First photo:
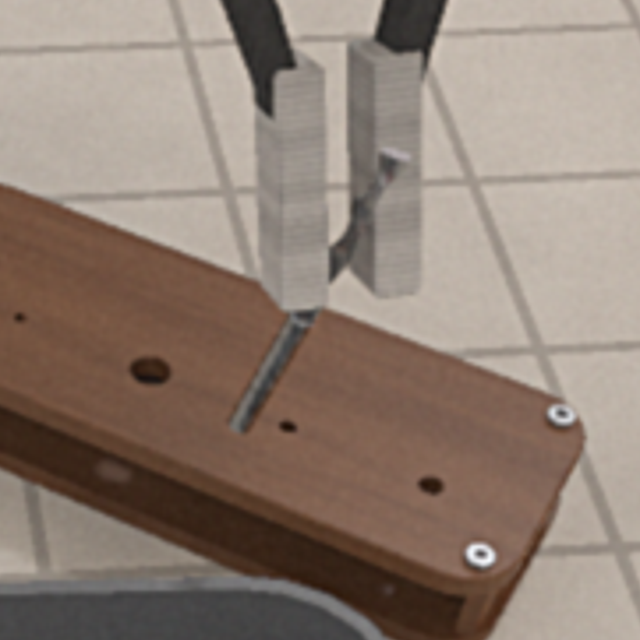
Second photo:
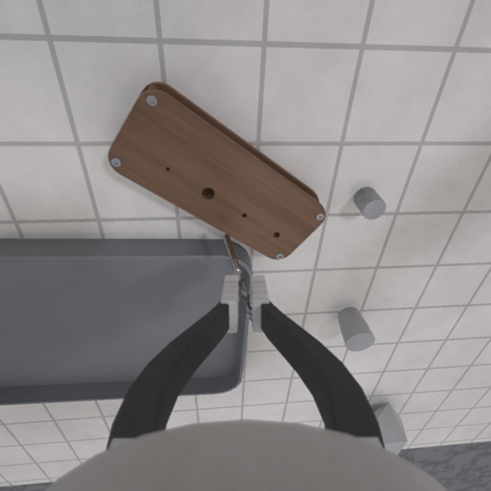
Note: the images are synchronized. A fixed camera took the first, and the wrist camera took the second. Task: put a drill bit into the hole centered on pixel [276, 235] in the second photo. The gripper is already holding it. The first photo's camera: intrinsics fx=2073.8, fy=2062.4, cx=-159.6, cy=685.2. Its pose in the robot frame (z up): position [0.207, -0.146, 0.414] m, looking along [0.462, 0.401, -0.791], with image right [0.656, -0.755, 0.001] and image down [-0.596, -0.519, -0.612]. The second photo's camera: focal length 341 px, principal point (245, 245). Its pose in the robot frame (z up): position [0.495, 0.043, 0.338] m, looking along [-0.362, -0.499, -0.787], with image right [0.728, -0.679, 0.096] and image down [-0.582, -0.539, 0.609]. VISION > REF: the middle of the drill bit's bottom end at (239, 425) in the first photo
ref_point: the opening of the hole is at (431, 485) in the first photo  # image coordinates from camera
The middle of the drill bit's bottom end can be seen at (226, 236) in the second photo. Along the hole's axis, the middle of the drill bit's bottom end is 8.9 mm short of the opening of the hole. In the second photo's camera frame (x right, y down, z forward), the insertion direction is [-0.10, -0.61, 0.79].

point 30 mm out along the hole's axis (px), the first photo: (477, 345)
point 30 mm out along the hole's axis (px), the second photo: (286, 268)
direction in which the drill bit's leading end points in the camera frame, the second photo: [-0.26, -0.70, 0.66]
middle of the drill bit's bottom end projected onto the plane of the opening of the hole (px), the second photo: (225, 227)
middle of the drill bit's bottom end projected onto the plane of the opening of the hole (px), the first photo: (230, 465)

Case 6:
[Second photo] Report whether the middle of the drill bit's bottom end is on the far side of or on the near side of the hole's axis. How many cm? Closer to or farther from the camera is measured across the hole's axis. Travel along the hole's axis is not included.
near side, 1.3 cm

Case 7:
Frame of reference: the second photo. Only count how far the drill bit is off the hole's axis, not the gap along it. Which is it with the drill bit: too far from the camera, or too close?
Too close to the camera, 13 mm.

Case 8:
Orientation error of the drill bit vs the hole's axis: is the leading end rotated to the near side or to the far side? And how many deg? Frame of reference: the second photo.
near side, 10°

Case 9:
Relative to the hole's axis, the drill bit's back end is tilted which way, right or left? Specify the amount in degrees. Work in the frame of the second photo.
right, 8°

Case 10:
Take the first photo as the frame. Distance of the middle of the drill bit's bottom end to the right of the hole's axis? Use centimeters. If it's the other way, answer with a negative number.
-3.1
